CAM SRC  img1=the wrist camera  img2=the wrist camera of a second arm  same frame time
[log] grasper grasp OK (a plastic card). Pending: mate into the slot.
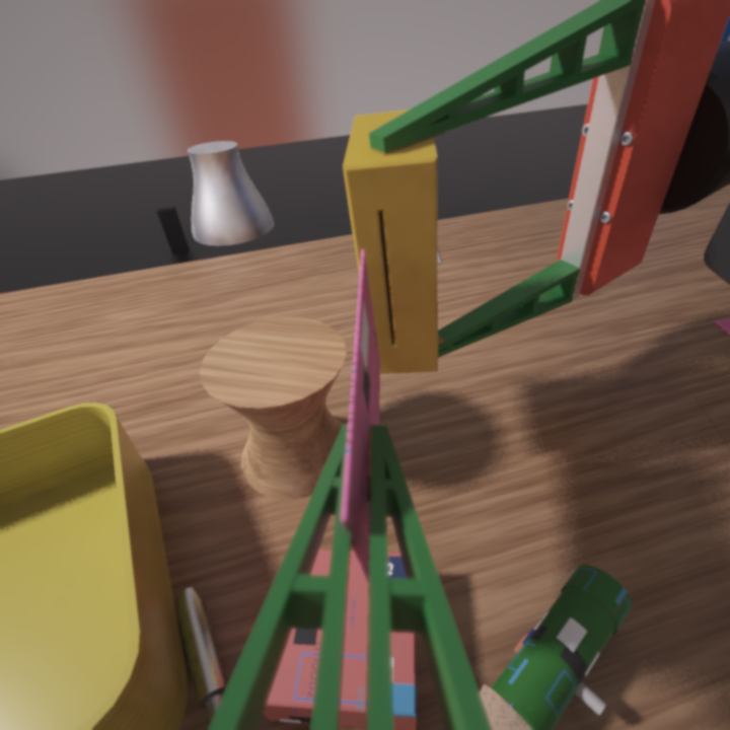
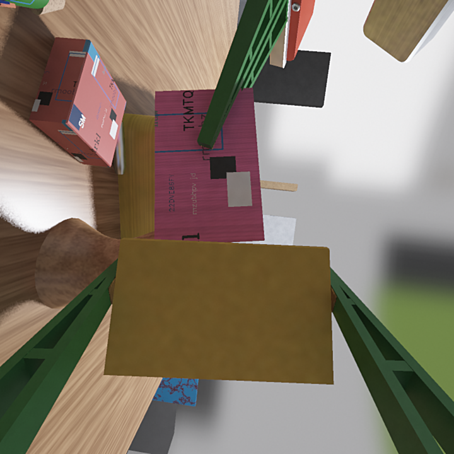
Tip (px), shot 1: (372, 313)
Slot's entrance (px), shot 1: (387, 286)
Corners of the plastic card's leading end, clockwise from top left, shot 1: (361, 253), (364, 252), (380, 360), (378, 360)
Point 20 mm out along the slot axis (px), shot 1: (386, 322)
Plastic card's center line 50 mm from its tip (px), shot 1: (367, 432)
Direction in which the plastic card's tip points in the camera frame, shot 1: [0.03, -0.76, 0.64]
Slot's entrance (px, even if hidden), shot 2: (227, 247)
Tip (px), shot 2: (209, 243)
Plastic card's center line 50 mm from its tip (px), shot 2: (206, 149)
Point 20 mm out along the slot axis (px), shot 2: (229, 206)
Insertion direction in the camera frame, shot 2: [-0.04, 0.98, -0.20]
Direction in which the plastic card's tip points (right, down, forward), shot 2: [0.05, 0.98, -0.20]
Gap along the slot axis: 2.7 mm
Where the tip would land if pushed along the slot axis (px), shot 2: (209, 248)
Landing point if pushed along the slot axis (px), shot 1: (372, 308)

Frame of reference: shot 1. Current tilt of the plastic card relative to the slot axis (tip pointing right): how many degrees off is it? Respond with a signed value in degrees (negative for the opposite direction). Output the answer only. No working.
-1

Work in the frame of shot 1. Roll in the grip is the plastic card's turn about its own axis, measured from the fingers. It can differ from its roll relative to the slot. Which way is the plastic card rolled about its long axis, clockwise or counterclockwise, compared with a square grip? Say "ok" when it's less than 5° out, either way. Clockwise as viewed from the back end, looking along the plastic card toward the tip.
Counterclockwise

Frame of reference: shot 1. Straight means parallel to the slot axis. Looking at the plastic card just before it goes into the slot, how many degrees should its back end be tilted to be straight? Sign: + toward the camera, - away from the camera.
+5°

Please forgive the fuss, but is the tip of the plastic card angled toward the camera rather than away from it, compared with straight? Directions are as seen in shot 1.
Yes

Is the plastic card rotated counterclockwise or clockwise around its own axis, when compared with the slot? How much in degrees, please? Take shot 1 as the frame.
0°

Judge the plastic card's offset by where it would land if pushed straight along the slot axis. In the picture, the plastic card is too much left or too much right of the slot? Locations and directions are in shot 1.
Too much left

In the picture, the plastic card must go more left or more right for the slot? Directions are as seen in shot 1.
More right

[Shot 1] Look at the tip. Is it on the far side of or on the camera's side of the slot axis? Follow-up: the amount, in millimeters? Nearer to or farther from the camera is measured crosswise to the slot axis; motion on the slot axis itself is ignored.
Far side, 9.6 mm

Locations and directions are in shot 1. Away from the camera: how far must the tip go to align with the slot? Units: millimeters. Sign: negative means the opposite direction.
-9.6

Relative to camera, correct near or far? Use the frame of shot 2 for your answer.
Near
